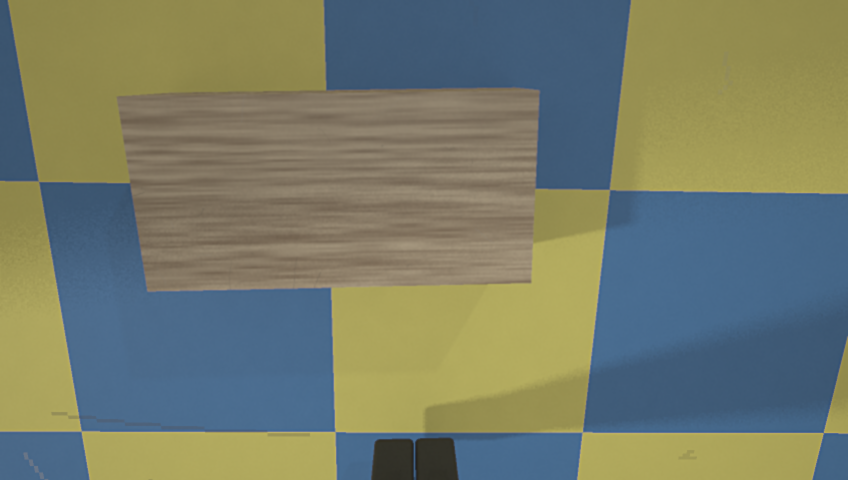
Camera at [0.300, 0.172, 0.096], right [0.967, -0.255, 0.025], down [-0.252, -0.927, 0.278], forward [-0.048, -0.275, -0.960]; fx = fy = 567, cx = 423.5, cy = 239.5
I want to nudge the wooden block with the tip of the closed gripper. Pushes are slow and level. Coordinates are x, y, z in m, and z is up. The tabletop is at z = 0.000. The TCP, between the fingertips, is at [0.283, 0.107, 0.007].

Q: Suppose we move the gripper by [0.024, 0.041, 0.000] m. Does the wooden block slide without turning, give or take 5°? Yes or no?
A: No

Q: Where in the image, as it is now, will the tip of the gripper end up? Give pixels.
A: [492, 213]

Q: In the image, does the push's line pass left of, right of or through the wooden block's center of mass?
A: Right of it
